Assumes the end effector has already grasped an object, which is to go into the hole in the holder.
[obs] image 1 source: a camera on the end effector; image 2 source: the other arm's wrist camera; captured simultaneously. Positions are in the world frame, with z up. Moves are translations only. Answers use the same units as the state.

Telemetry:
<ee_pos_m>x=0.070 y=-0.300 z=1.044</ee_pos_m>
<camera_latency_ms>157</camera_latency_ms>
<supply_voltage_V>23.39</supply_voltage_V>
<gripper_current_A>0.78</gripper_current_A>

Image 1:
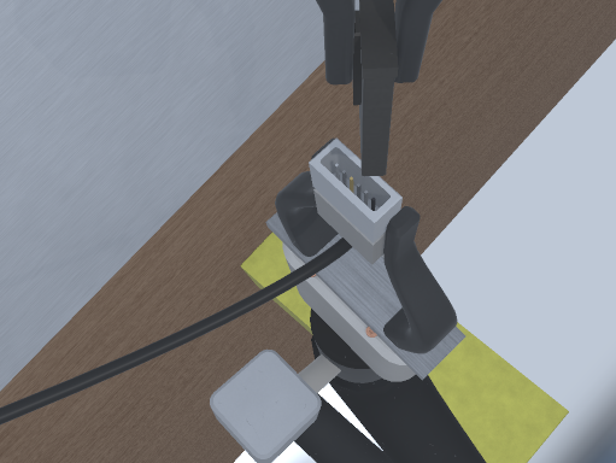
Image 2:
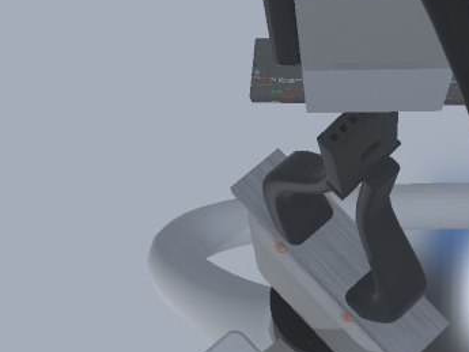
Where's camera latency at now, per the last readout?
157 ms

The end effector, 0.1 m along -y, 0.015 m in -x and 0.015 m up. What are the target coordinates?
x=0.055 y=-0.400 z=1.059
